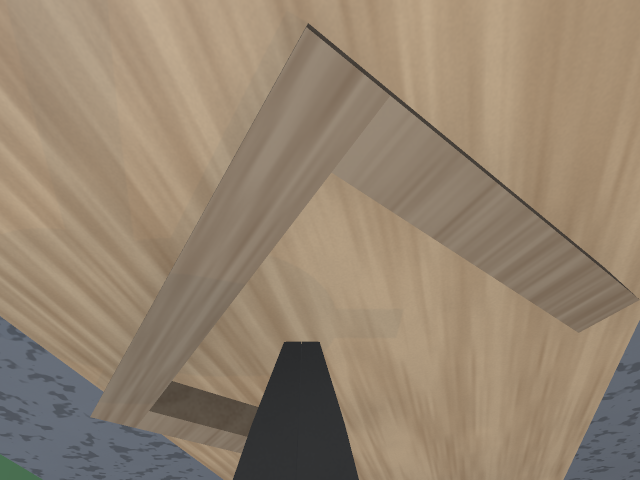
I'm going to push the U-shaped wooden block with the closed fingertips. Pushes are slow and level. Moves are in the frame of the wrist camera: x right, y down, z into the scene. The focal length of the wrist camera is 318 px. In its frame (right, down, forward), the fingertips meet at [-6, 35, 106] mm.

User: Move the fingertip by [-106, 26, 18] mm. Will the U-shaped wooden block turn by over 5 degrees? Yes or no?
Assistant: Yes

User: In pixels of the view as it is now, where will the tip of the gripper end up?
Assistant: [33, 398]

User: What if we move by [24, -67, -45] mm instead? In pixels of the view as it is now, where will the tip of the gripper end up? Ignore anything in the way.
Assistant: [415, 71]
